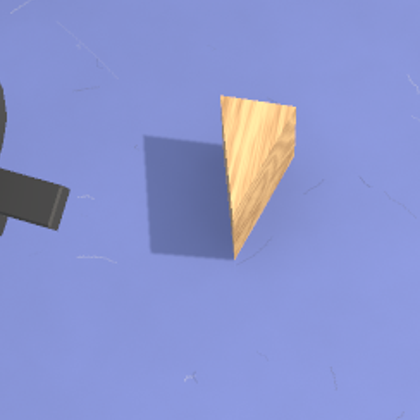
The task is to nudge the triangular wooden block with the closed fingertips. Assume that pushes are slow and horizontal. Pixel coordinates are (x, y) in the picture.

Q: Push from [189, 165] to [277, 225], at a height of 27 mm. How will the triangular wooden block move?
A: It slides, and turns counterclockwise by about 35° (seen from above).
